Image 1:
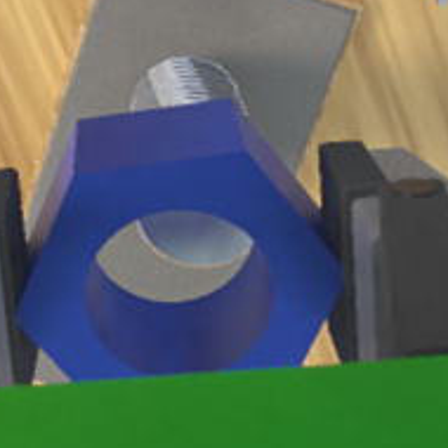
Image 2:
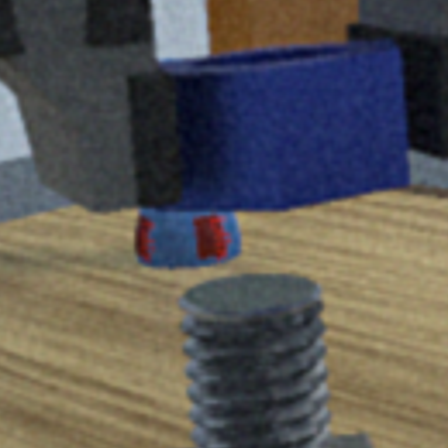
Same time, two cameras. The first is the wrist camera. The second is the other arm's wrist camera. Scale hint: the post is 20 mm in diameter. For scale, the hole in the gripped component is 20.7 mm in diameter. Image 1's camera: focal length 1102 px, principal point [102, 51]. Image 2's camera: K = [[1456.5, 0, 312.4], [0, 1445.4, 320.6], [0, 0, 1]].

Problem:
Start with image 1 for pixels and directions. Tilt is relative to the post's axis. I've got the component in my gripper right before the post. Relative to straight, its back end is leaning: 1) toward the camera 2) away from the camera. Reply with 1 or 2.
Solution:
2
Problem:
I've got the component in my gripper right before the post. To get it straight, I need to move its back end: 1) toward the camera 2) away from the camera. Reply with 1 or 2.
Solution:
1
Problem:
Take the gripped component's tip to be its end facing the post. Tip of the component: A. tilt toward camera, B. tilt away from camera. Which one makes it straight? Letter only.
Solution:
B
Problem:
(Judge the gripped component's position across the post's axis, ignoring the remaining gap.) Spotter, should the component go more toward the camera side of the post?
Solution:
No
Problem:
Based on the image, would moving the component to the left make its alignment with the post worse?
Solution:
Yes
